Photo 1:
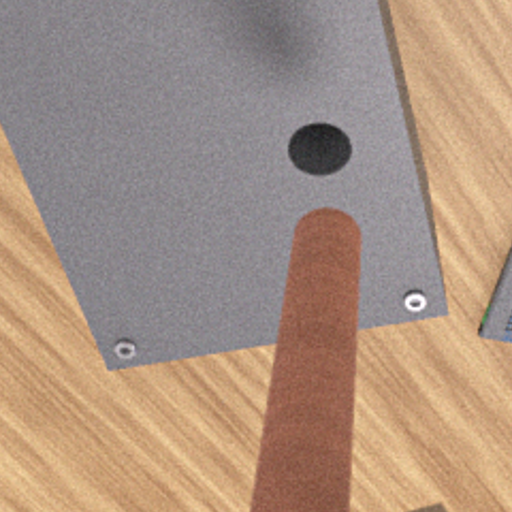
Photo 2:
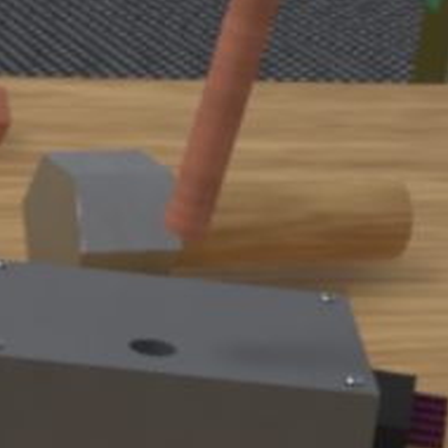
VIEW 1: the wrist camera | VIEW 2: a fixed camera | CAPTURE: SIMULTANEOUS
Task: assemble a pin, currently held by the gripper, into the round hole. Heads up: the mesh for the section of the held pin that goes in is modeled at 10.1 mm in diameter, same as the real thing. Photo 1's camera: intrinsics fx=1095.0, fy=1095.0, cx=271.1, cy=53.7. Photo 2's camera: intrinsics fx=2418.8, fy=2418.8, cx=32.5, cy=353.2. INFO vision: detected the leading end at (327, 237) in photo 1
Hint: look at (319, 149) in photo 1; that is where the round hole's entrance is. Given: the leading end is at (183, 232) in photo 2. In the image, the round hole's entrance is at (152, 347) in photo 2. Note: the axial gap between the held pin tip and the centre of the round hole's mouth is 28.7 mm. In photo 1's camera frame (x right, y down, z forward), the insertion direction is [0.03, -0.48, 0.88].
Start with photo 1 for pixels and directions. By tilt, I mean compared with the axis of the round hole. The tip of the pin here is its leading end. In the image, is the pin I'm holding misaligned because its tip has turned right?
Yes
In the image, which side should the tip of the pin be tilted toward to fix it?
Left
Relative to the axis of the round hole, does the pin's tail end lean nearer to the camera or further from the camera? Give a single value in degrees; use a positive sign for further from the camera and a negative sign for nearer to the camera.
-9
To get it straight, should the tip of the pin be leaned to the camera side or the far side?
Lean it 9° to the camera side.
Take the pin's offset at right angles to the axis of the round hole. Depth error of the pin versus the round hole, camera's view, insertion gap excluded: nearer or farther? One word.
nearer
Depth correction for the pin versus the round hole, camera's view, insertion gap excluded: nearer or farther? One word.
farther
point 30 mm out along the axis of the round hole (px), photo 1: (320, 262)
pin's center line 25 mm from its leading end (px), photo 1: (317, 336)
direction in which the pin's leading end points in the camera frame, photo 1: [0.10, -0.35, 0.93]
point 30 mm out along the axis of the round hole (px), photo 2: (169, 223)
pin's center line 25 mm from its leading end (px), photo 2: (215, 127)
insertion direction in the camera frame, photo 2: [-0.11, 0.93, 0.35]
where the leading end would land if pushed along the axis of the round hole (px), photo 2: (167, 352)
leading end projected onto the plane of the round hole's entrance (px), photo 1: (325, 131)
